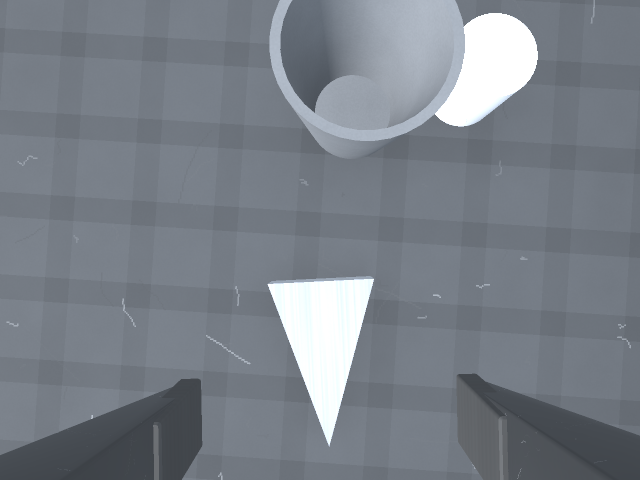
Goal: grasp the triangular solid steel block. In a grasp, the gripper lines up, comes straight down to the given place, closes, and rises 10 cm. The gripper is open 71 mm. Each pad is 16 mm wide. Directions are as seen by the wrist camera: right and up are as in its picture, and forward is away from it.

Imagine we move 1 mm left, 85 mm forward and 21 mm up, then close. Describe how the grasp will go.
It's held firmly, and lifts cleanly.

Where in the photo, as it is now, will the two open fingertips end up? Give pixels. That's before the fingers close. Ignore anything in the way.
(250, 296) and (397, 293)

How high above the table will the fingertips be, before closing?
8 mm
